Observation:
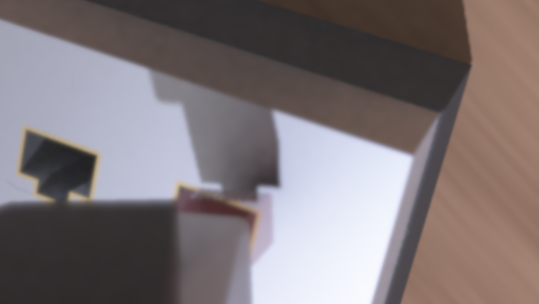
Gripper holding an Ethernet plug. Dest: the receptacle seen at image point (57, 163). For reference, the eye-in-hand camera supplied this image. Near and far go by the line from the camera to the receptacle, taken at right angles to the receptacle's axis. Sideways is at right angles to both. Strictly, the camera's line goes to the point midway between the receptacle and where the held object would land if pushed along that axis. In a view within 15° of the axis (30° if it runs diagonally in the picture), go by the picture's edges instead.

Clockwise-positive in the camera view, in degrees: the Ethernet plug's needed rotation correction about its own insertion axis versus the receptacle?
16°
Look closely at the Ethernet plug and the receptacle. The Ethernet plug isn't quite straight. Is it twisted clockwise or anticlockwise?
anticlockwise
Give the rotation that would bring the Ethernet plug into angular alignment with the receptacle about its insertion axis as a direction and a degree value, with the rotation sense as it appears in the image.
clockwise 16 deg
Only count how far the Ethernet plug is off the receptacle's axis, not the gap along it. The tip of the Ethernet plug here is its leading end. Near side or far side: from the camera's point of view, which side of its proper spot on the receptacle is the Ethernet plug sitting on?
Near side
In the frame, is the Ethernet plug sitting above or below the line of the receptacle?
Below
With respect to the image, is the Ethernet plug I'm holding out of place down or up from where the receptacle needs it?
down
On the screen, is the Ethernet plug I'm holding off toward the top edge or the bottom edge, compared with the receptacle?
bottom
